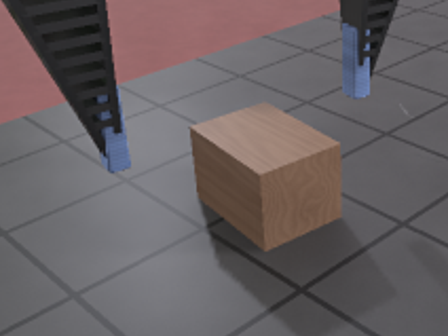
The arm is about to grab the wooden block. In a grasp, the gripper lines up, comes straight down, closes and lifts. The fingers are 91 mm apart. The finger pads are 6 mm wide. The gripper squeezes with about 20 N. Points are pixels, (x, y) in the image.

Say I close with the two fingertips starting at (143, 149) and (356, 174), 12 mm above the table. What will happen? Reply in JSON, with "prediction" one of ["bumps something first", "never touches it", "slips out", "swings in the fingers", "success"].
{"prediction": "slips out"}
